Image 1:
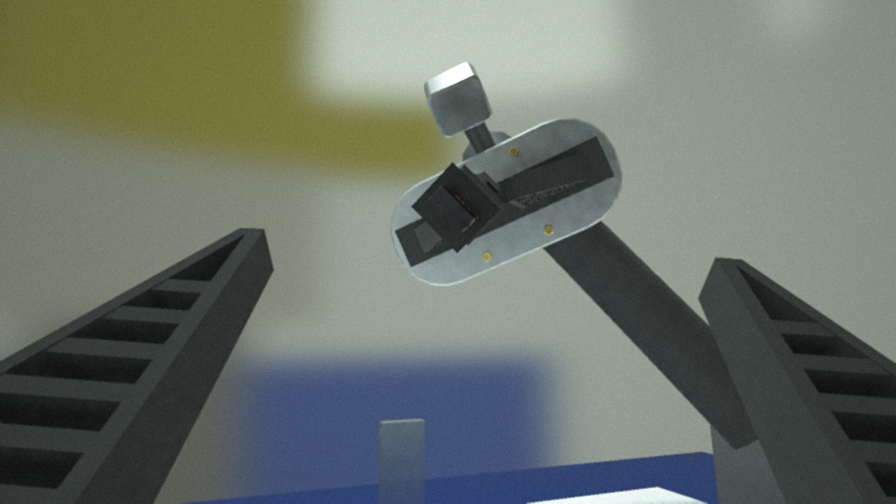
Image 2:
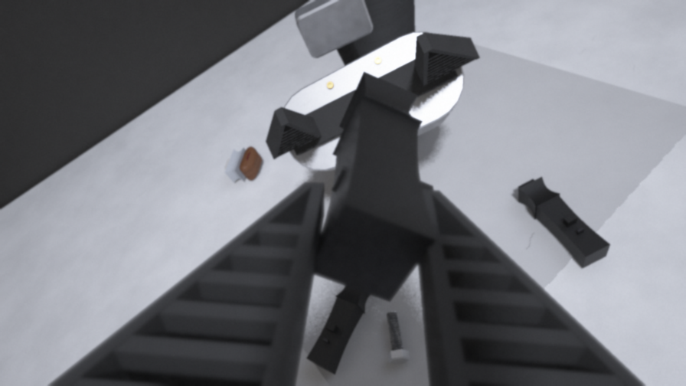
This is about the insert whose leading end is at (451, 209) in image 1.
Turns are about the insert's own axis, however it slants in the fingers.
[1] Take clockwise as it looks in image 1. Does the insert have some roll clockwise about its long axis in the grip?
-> No
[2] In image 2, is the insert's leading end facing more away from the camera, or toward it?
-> Away
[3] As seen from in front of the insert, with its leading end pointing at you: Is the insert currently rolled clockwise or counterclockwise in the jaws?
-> Counterclockwise
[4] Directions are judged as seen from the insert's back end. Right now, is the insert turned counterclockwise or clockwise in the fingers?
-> Clockwise
